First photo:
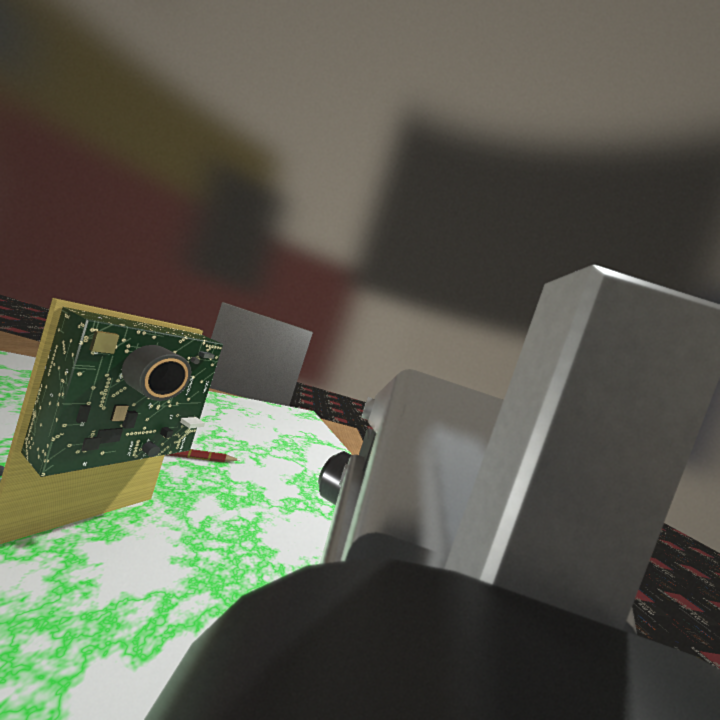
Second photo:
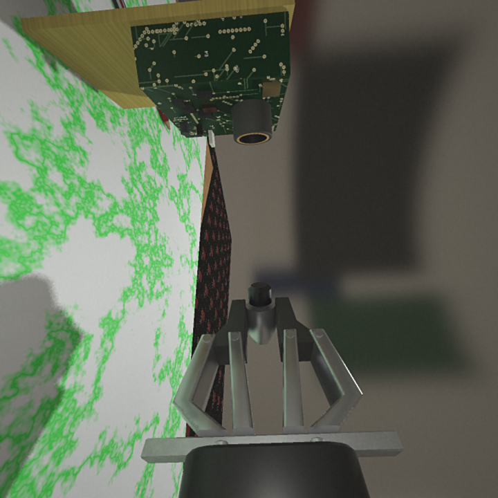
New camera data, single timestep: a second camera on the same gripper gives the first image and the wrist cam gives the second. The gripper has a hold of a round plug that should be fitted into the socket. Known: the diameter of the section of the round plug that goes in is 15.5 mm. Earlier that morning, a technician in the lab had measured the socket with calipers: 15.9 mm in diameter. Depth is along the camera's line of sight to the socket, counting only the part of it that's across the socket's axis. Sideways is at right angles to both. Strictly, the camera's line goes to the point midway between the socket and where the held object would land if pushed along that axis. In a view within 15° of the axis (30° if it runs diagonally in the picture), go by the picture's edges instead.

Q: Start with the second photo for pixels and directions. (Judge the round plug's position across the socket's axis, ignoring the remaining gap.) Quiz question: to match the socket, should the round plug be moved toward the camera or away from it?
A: Toward it
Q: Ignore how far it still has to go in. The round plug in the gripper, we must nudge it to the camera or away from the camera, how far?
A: To the camera, 3 mm.
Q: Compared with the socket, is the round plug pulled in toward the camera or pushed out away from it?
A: Pushed out
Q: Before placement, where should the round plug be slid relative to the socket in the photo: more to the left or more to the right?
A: It should be slid more to the right.
